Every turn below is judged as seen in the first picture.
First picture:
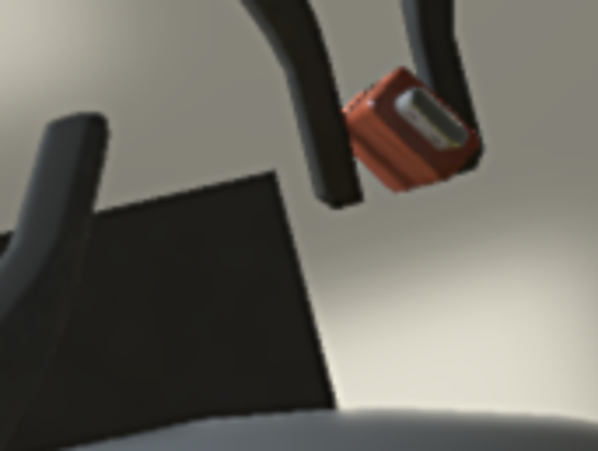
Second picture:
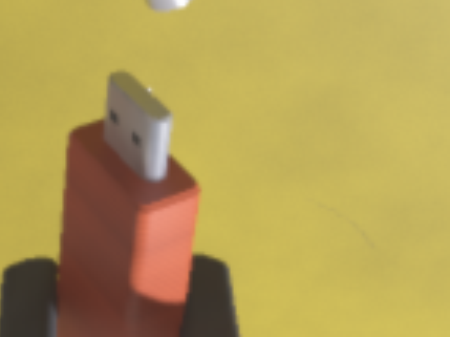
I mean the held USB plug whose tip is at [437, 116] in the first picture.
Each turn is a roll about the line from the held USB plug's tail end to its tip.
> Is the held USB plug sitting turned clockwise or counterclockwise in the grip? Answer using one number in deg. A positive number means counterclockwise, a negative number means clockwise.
31
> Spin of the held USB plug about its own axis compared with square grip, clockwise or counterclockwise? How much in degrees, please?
Counterclockwise, 31°
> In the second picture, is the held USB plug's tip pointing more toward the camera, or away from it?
Toward
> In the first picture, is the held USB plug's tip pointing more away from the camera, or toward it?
Toward
